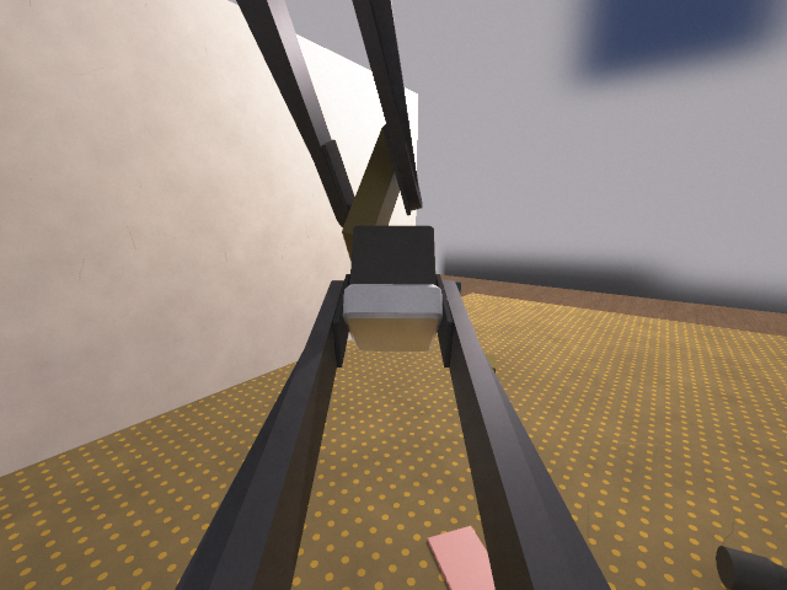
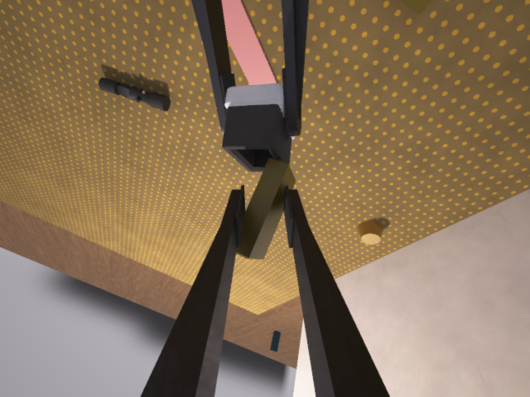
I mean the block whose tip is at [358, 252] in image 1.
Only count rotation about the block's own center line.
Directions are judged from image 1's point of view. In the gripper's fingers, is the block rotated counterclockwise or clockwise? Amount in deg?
16° clockwise
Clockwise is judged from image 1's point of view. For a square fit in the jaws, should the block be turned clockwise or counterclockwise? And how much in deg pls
16° counterclockwise
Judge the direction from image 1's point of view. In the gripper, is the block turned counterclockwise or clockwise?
clockwise
